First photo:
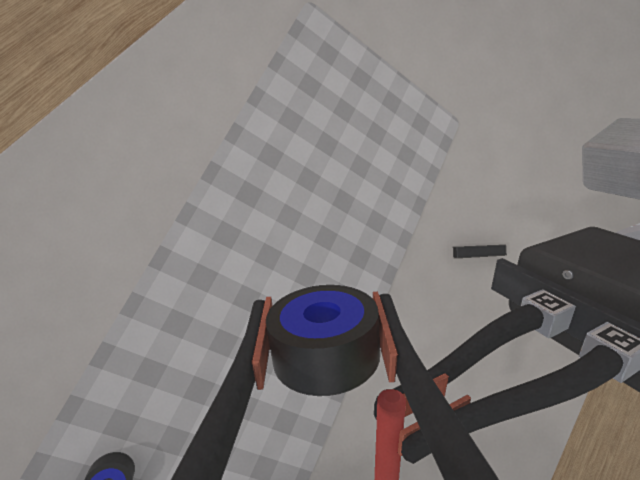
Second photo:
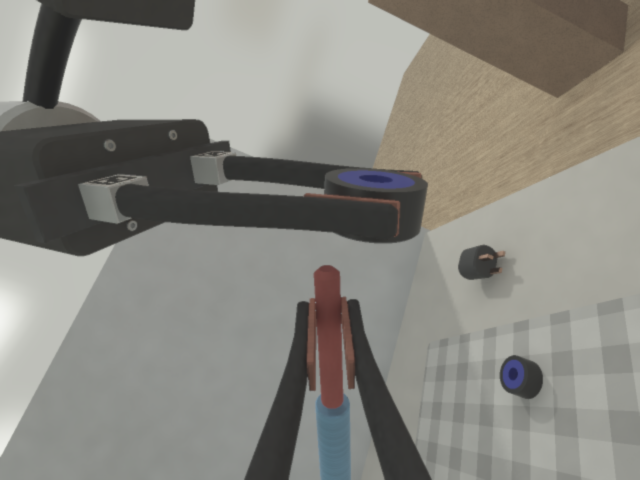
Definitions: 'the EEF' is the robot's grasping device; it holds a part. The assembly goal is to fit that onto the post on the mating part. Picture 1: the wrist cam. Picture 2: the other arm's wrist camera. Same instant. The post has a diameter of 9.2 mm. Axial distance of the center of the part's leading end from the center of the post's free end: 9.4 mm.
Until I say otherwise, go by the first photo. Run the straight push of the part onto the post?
No. Swing the part's tail end 3° right and 4° closer to the camera, pivoting on its leading end. Move the part 21.6 mm right and 6.6 mm closer to the camera. Then slide it straight on.
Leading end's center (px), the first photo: [326, 356]
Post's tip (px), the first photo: [391, 395]
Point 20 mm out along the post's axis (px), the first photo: [394, 348]
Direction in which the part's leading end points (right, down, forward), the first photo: [0.09, 0.94, 0.34]
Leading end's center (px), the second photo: [370, 225]
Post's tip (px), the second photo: [326, 268]
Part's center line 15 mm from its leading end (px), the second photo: [375, 185]
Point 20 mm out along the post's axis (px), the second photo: [324, 213]
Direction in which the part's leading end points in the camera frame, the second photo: [-0.06, 0.92, 0.38]
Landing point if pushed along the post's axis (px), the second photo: [370, 247]
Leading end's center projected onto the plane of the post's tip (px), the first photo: [327, 376]
